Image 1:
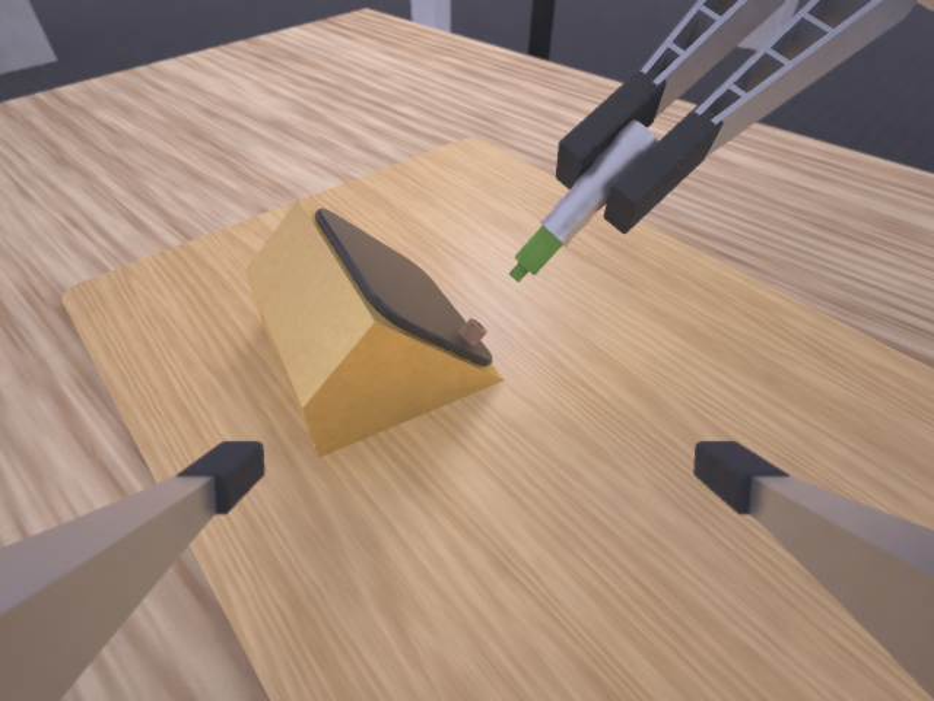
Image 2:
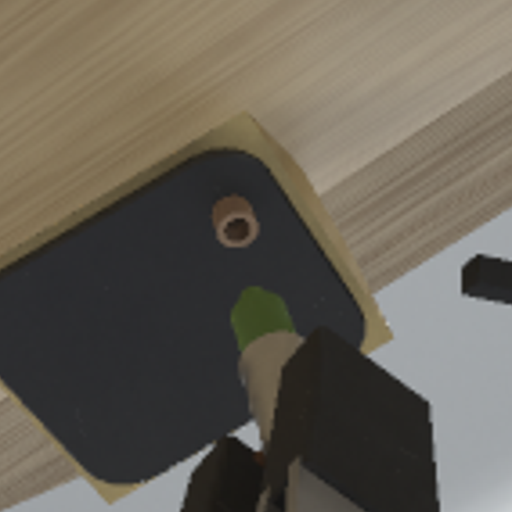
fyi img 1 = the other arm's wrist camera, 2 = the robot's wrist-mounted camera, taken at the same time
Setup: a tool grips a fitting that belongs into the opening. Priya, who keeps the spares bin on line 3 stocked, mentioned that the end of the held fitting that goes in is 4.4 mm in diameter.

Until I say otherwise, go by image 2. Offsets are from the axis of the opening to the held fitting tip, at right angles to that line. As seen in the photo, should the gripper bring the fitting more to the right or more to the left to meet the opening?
It should bring it more to the right.
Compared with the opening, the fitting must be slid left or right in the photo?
Right
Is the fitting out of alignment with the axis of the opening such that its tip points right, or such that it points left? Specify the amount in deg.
0°
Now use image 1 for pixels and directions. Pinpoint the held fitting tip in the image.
(513, 278)
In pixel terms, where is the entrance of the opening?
(479, 325)
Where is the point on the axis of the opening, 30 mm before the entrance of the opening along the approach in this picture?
(543, 253)
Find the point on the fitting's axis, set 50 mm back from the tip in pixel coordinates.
(630, 149)
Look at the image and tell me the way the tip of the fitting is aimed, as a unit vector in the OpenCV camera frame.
[-0.65, 0.72, 0.24]
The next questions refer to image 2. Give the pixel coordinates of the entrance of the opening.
(237, 230)
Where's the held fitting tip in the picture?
(252, 297)
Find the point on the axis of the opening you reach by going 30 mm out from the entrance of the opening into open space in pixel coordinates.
(272, 330)
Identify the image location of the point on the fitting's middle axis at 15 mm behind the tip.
(272, 352)
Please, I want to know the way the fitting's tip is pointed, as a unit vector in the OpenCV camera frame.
[-0.24, -0.43, 0.87]
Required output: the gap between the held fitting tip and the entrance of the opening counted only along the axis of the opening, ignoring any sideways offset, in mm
18.3 mm
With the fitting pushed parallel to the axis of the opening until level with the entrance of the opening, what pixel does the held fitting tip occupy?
(232, 238)
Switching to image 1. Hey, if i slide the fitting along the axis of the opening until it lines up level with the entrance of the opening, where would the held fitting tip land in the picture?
(475, 321)
